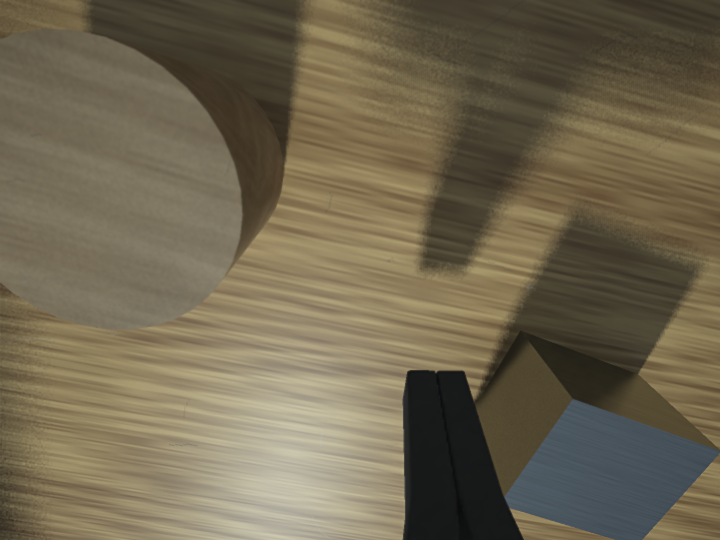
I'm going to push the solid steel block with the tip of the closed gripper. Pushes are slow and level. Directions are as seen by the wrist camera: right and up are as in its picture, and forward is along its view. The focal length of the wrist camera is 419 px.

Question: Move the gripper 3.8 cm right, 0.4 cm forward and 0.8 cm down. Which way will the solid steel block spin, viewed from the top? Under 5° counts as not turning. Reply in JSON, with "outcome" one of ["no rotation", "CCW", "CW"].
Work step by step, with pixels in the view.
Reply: The push goes from (432, 386) to (566, 411).
In the view, it goes mostly right.
The center of mass is at (575, 432). Projected to the push's height, it's at (592, 457).
The push's line passes above the center of mass.
Pushing right, above the center of mass, turns it clockwise.
Answer: {"outcome": "CW"}

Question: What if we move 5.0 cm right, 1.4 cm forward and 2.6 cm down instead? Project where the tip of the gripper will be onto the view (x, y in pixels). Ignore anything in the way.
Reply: (589, 459)

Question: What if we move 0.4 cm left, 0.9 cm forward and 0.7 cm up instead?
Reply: (414, 352)

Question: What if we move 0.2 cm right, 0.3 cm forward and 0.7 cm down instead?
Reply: (437, 409)
